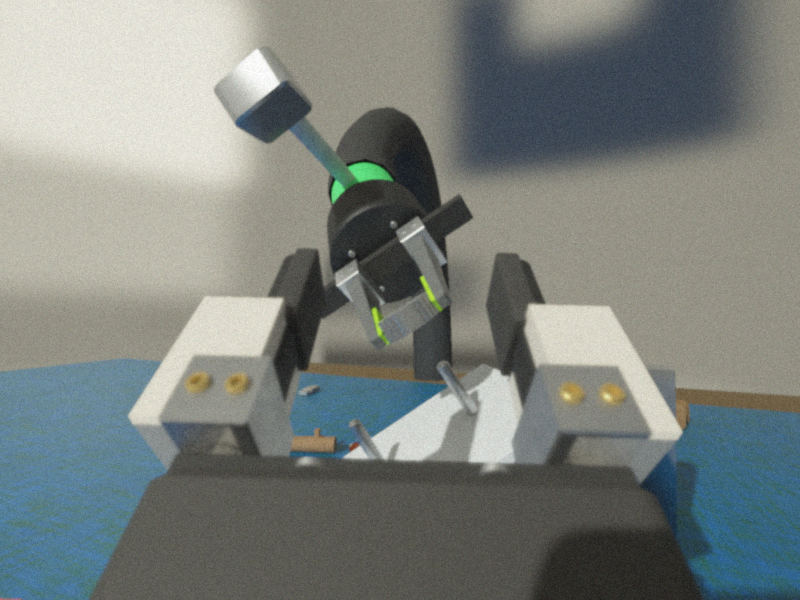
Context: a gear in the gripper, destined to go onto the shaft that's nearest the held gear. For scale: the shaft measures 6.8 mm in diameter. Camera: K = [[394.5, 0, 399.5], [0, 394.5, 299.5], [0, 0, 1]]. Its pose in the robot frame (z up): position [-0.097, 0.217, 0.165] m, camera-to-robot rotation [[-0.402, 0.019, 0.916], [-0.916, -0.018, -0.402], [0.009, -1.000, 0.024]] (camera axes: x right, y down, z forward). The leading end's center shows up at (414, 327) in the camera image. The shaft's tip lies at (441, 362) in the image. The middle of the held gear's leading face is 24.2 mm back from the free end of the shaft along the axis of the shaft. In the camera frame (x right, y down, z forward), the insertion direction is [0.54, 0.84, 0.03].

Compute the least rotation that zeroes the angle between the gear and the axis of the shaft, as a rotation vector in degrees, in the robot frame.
[1, -1, 0]
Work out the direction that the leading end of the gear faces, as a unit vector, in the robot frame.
[-0.18, -0.53, -0.83]
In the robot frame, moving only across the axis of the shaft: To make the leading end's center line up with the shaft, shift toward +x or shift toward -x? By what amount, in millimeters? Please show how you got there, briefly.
Move to the right ≈ 1.8 mm, along [-0.35, -0.76, 0.54]
Move away from the viewer ≈ 1.4 mm, along [0.92, -0.39, 0.05]
x: 1.8 × -0.35 + 1.4 × 0.92 = 0.7 mm
=> +x, 0.7 mm
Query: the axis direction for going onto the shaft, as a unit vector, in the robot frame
[-0.17, -0.52, -0.84]
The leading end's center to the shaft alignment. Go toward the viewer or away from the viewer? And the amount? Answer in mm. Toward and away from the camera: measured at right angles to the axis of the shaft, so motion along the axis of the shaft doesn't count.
Hard to tell from this view: probably between 2.0 mm toward and 9.0 mm away. I'd look again from closer, or from another side.
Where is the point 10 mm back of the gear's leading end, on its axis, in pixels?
(404, 311)
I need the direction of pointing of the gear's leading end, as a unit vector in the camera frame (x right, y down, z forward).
[0.55, 0.83, 0.03]
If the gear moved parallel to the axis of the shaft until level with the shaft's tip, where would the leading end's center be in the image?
(438, 364)
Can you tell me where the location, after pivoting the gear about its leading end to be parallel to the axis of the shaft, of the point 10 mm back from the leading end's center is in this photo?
(404, 311)
